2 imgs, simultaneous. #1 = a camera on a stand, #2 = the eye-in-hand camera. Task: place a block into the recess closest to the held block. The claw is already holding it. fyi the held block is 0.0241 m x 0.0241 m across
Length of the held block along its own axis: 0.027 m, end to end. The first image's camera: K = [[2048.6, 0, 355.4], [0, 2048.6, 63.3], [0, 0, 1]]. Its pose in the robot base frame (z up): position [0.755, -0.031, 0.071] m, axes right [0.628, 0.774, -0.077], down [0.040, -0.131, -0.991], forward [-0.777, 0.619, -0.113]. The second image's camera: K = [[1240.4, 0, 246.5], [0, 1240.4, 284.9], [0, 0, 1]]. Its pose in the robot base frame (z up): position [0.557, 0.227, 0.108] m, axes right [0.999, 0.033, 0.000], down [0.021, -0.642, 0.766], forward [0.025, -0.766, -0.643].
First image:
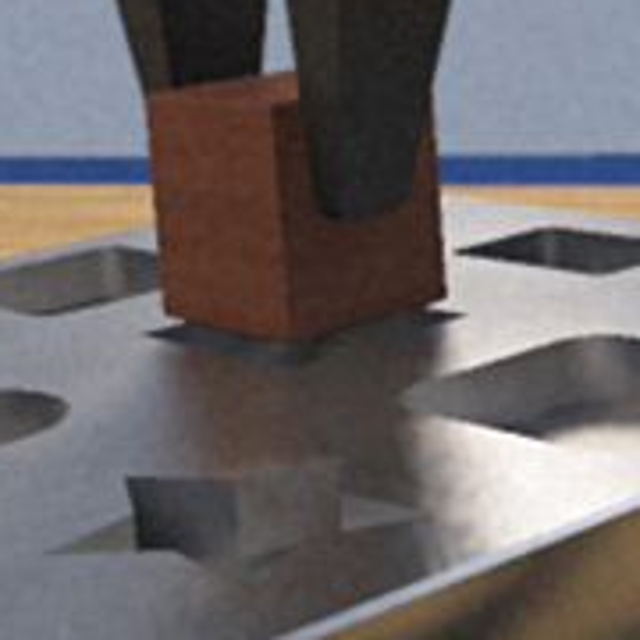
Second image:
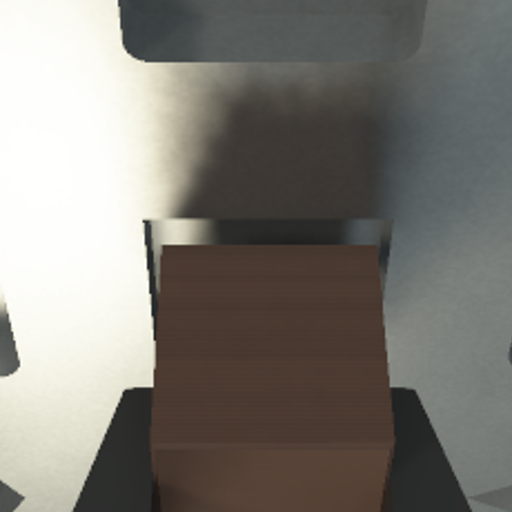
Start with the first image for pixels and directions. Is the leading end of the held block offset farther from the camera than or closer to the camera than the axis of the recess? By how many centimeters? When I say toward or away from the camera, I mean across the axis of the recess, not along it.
0.01 cm farther
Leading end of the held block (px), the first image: (305, 309)
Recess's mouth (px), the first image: (303, 324)
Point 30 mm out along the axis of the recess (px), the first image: (283, 74)
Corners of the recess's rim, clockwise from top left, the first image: (138, 334), (318, 286), (470, 314), (286, 369)
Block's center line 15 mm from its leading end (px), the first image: (294, 185)
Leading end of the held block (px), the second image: (267, 309)
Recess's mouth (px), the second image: (266, 299)
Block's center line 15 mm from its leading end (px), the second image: (269, 413)
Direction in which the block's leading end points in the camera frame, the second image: [0.00, -0.77, 0.64]
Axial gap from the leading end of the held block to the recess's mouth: 0.18 cm
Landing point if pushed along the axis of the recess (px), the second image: (267, 297)
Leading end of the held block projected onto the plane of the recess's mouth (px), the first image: (306, 324)
